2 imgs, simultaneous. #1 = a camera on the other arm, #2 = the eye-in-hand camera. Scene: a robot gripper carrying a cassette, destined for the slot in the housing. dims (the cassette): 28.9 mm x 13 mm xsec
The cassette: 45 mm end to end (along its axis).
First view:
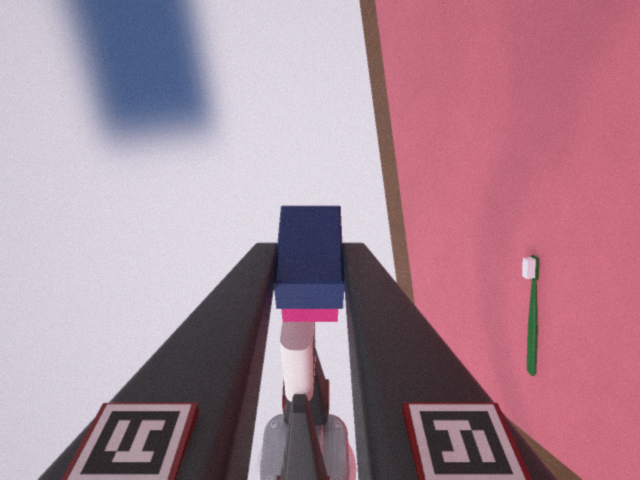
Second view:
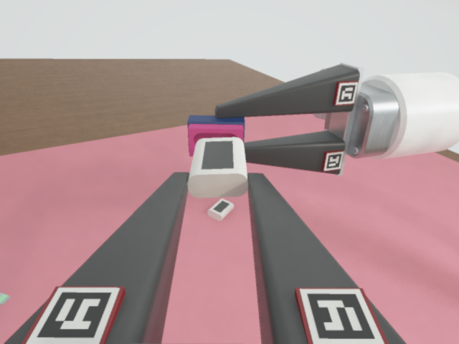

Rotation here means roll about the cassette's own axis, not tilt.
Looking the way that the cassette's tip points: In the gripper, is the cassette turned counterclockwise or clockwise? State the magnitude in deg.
2.9° counterclockwise
